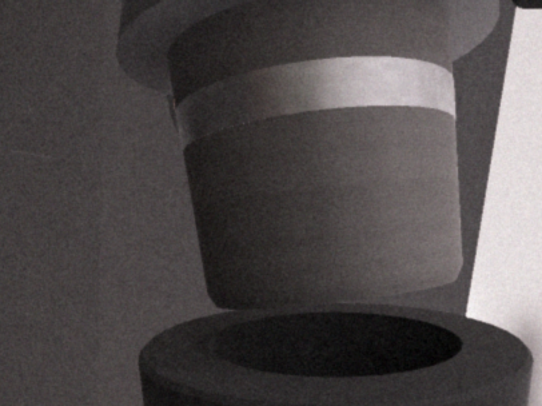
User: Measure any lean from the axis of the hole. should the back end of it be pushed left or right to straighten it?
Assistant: right

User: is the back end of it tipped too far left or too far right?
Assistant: left

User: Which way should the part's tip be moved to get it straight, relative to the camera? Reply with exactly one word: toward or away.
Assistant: away

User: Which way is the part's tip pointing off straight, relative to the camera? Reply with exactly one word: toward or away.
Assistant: toward

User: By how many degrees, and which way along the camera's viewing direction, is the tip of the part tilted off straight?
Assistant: 5° toward the camera
